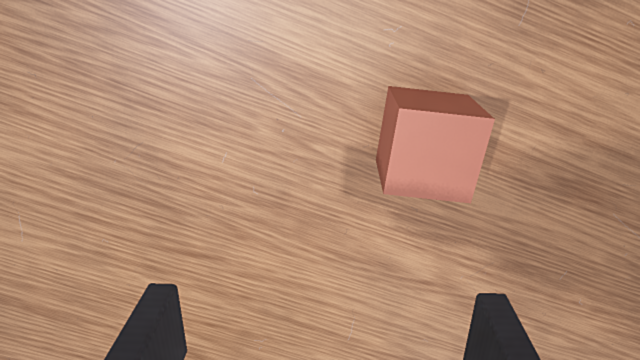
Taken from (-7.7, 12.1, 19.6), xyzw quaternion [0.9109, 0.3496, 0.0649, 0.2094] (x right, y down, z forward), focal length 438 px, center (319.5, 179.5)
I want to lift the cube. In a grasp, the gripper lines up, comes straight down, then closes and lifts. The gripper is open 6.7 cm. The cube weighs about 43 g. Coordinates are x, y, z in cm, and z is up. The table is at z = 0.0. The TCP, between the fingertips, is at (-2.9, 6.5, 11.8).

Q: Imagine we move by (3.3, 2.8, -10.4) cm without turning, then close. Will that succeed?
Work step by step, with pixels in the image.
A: Open fingertips: (351, 157) and (501, 161)
Their height above the table: 1.3 cm
Way in: clear.
The fingers overlap it by 2.3 cm from their tips.
Width at the pads: 3.6 cm
Once gripped, the pads press on it head-on.
Weight: about 43 g
Center of mass: (427, 142), 1.2 cm horizontally from the middle of where it's gripped
The pads can hold that.
Answer: Yes.
